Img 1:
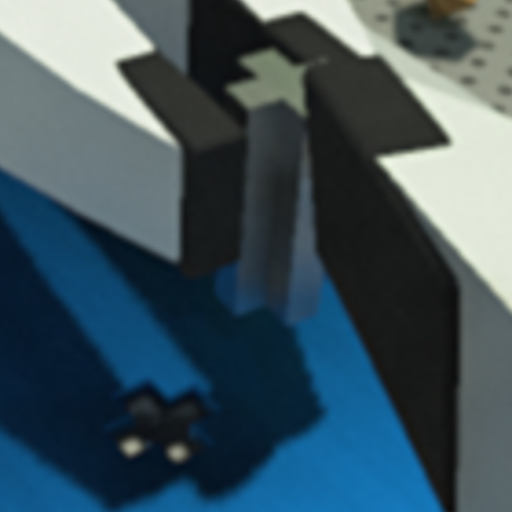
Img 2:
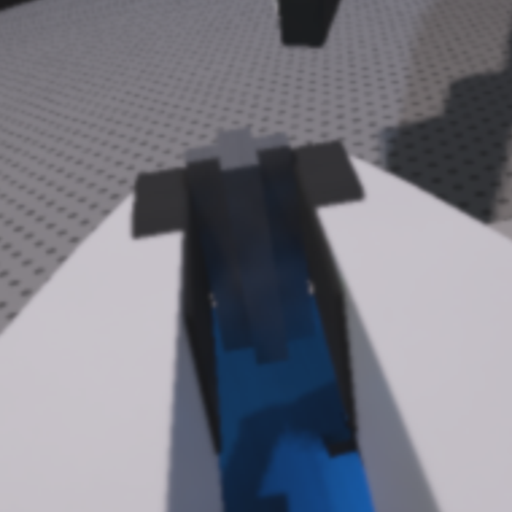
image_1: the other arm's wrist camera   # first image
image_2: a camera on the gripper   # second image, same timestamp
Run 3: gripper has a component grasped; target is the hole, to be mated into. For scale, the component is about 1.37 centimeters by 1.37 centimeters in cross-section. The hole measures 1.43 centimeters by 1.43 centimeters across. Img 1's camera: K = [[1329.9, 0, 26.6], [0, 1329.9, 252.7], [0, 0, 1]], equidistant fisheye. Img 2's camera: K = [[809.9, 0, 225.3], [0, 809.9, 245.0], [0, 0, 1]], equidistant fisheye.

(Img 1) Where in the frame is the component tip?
(271, 287)

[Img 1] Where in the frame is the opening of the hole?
(162, 418)

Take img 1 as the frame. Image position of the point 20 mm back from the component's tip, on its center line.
(283, 157)

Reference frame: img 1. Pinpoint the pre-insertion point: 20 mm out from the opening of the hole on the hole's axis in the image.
(166, 307)

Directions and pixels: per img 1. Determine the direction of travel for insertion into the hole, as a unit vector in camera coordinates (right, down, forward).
[0.05, 0.77, 0.64]

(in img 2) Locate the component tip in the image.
(268, 335)

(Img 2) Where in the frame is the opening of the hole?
(369, 434)

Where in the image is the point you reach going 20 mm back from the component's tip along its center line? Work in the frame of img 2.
(248, 216)

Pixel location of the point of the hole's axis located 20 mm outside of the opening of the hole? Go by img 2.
(361, 334)

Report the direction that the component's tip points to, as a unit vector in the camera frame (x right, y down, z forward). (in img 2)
[0.16, 0.87, 0.47]

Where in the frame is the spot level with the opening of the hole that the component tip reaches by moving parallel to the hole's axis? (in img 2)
(285, 435)

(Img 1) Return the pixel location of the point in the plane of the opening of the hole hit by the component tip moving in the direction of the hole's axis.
(260, 400)

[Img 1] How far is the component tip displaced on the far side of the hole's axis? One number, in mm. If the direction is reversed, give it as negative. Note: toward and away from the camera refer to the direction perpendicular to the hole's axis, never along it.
5

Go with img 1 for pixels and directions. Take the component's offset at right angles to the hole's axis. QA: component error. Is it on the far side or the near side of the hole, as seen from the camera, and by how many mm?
Far side, 5 mm

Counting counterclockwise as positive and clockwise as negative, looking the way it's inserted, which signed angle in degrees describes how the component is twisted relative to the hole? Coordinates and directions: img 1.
-6°

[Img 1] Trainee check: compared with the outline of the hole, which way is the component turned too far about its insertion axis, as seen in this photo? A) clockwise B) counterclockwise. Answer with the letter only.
A
